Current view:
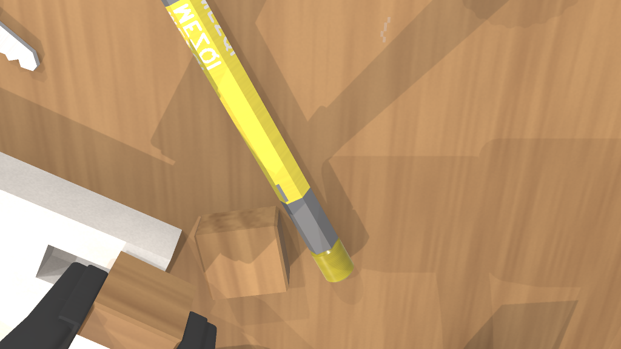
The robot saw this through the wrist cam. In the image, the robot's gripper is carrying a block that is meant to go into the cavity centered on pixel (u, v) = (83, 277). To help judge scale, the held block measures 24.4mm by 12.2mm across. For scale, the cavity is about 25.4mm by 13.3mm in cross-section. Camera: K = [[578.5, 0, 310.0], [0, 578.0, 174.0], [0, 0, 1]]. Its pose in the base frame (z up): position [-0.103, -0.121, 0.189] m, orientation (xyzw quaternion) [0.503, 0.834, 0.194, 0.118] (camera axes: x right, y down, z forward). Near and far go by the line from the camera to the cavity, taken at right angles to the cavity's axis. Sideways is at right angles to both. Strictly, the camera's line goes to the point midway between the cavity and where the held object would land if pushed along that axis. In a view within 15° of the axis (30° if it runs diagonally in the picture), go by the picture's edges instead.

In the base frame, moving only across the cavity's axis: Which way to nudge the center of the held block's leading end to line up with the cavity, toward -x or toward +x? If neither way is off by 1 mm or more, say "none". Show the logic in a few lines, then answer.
Move to the right ≈ -18.4 mm, along [0.02, 1.00, 0.00]
Move further from the camera ≈ 9.5 mm, along [1.00, -0.02, 0.00]
x: -18.4 × 0.02 + 9.5 × 1.0 = 9.1 mm
Final answer: +x
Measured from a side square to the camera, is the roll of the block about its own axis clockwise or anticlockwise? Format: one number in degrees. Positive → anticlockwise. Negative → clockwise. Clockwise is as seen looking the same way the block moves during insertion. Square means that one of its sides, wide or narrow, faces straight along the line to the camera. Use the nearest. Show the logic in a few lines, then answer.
Across its leading end, its midline runs from (116, 265) to (185, 297)
Square to the camera, that would run from (114, 269) to (187, 294)
So it's rolled about 7° clockwise
Final answer: -7
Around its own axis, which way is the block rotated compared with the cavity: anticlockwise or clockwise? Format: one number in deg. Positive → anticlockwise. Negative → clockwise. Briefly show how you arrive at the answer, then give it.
Across its leading end, its midline runs from (116, 265) to (185, 297)
Matched to the cavity, that would run from (115, 267) to (186, 296)
So it's rolled about 4° clockwise
Final answer: -4
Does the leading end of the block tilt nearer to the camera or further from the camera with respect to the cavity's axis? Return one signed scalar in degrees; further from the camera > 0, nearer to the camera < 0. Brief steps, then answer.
If it were straight, the block would be seen about 39° from end-on
It's seen about 38° from end-on
Its tail end leans 39 - 38 = 1° nearer to the camera, so its leading end points further from the camera
Final answer: +1
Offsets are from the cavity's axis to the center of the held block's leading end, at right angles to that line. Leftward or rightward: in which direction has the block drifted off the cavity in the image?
Rightward
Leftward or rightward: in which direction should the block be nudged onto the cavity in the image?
Leftward
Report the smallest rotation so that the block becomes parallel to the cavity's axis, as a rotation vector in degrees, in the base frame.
[0, 2, 0]
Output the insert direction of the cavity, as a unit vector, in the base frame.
[0.00, 0.00, -1.00]
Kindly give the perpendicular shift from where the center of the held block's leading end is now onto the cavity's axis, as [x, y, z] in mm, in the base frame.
[9.2, -18.6, 0.0]
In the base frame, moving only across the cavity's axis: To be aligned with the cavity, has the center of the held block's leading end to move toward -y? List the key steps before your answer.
Move to the right ≈ -18.4 mm, along [0.02, 1.00, 0.00]
Move further from the camera ≈ 9.5 mm, along [1.00, -0.02, 0.00]
y: -18.4 × 1.0 + 9.5 × -0.02 = -18.6 mm
Final answer: Yes
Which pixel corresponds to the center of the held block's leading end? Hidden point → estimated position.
(151, 281)
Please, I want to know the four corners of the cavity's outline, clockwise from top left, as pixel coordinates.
(48, 244), (130, 277), (116, 308), (35, 277)
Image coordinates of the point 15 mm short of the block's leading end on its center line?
(138, 314)
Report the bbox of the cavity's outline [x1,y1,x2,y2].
[35, 244, 130, 308]
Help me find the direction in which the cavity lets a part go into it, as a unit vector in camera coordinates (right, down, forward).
[0.00, -0.44, 0.90]
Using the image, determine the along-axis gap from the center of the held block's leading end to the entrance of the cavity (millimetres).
1.4
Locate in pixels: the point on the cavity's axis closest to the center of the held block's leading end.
(81, 280)
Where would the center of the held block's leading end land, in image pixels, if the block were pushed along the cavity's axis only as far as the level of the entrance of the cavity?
(152, 279)
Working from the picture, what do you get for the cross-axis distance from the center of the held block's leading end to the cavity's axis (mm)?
20.7
